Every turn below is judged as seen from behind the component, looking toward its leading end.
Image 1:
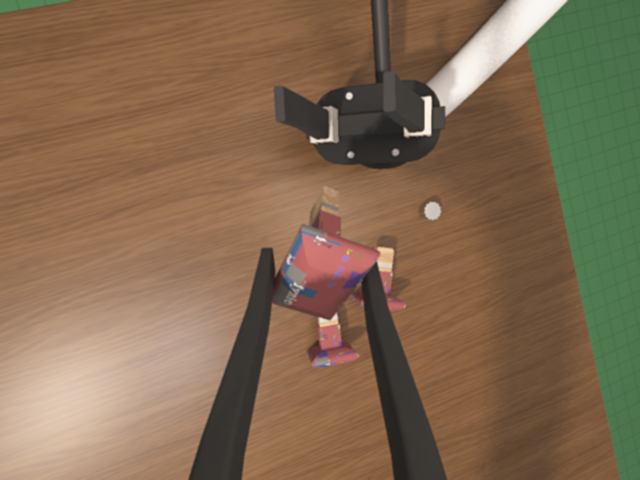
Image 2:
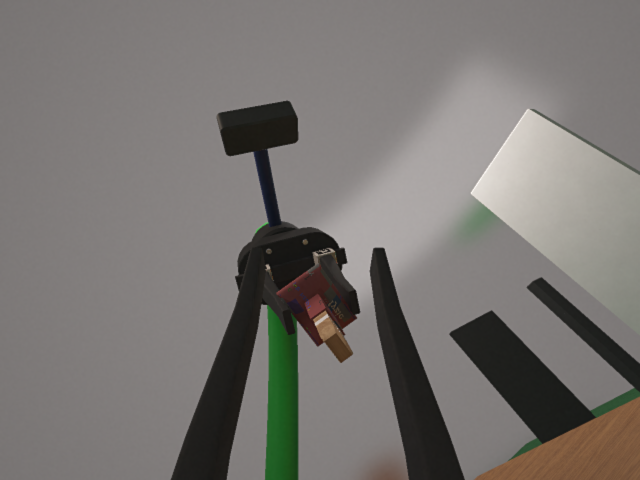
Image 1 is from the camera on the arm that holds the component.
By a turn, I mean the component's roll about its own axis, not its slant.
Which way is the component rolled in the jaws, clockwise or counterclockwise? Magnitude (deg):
clockwise, 22°
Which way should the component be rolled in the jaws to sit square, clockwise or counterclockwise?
counterclockwise
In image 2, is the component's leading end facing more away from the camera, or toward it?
toward
